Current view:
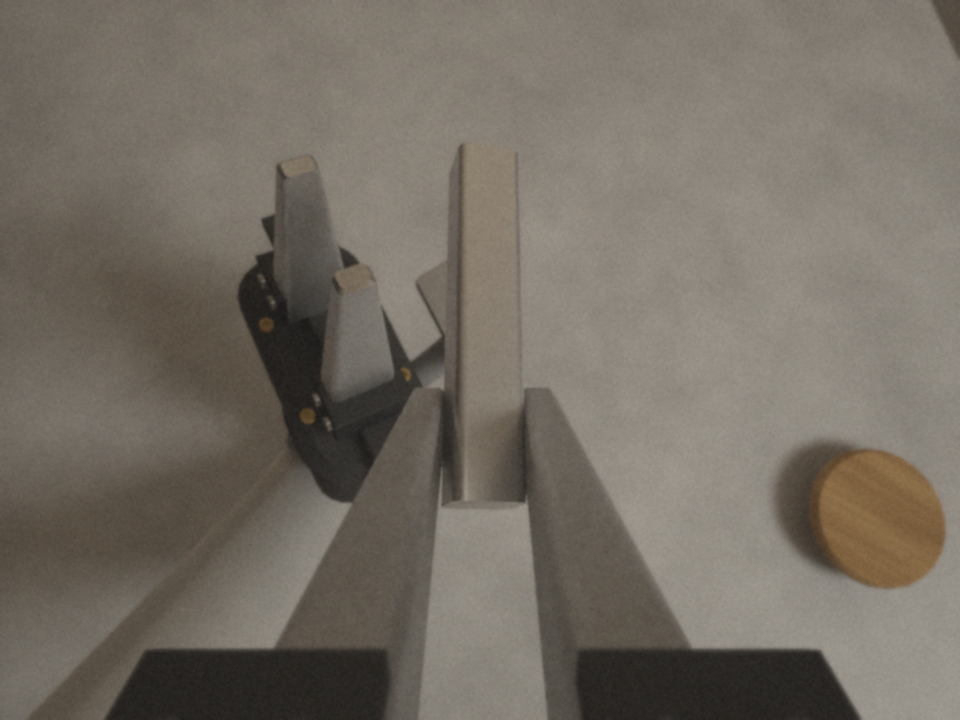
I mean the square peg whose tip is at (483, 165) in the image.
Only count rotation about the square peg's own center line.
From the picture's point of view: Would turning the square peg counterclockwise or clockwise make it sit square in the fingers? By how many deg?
15° counterclockwise
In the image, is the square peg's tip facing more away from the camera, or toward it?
Away
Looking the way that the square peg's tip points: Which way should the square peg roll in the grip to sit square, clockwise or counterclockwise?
Counterclockwise
